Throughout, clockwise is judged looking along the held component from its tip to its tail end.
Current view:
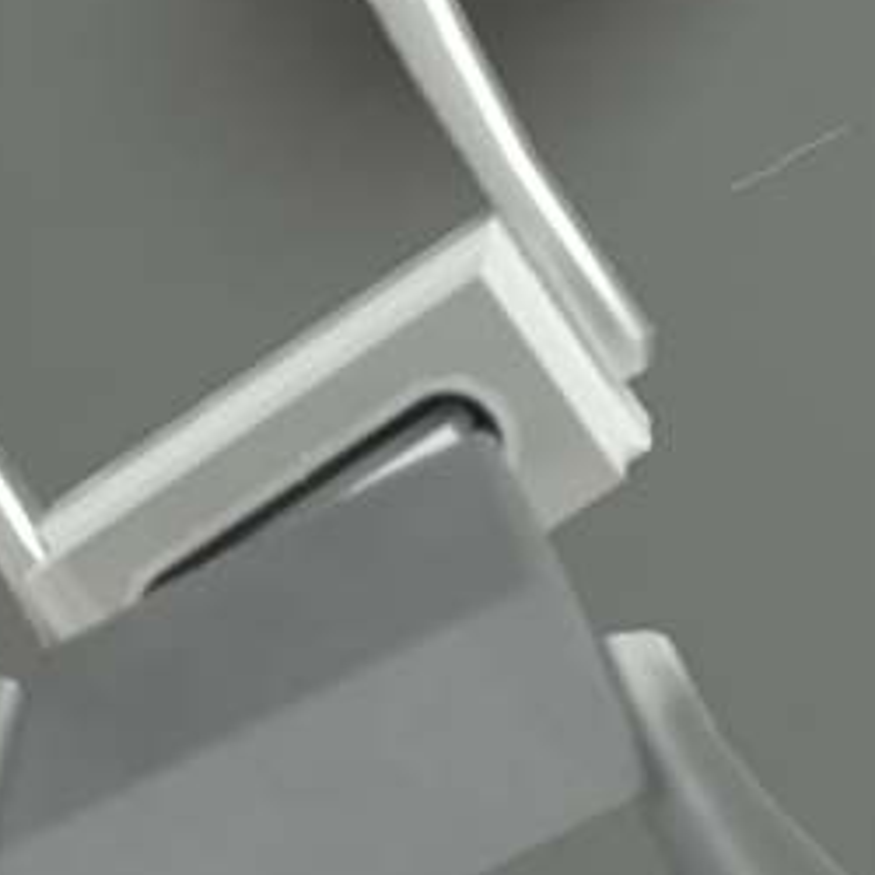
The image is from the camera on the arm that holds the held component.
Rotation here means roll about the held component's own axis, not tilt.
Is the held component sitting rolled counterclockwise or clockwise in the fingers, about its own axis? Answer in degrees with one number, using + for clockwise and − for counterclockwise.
24
